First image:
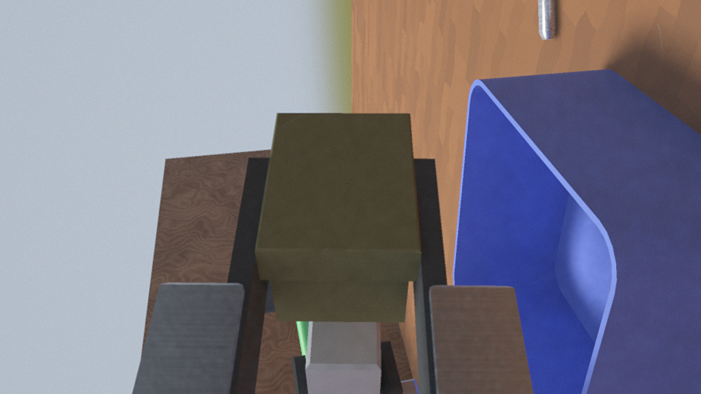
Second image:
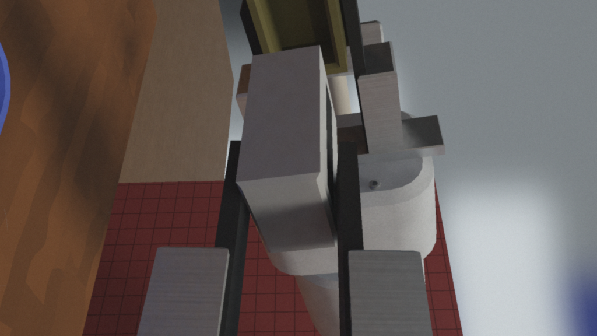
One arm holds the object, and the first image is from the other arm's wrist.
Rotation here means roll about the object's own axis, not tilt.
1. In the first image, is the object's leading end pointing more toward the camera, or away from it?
toward

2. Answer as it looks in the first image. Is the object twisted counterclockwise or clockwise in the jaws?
clockwise
